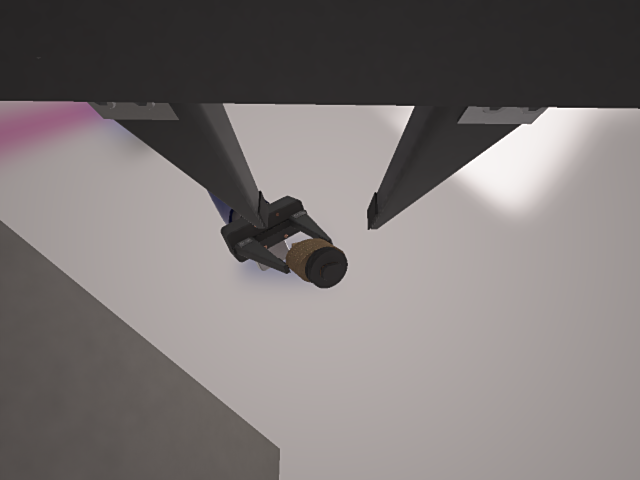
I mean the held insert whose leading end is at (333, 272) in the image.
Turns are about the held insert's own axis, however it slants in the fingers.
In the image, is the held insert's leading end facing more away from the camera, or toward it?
Toward
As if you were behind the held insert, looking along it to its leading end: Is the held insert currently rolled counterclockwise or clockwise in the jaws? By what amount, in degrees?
18° counterclockwise
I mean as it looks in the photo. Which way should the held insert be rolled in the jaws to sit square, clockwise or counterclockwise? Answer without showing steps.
Counterclockwise
